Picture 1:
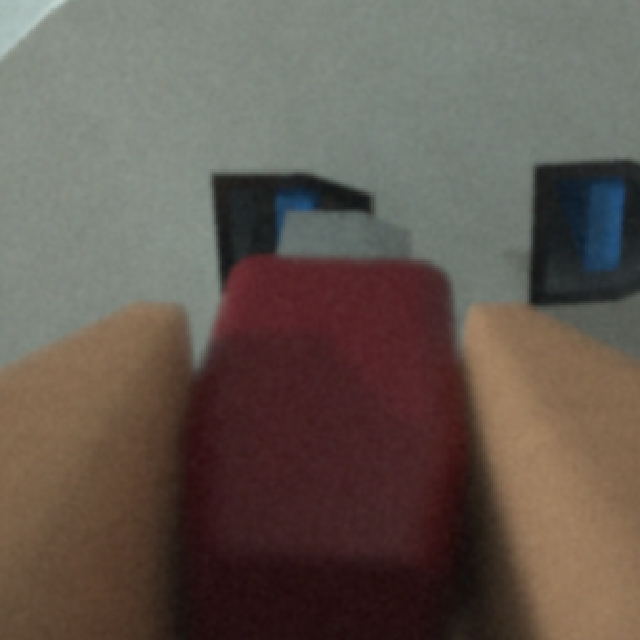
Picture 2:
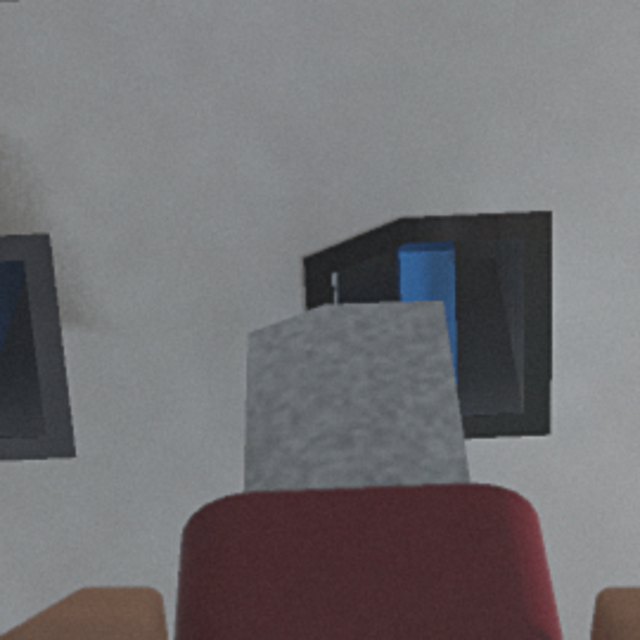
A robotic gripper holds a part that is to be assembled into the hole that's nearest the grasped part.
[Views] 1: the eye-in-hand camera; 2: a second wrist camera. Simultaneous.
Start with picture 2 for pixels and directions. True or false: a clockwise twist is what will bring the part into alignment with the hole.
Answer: False

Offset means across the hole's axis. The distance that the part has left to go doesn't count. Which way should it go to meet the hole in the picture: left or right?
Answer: Right

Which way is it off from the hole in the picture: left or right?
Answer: Left

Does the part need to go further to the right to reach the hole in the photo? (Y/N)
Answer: Y

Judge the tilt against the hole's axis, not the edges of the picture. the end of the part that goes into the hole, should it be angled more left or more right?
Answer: right

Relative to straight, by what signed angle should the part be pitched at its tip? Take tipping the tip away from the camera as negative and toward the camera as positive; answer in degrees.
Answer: -5°

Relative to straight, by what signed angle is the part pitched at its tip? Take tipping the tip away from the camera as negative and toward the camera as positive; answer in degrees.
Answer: +5°
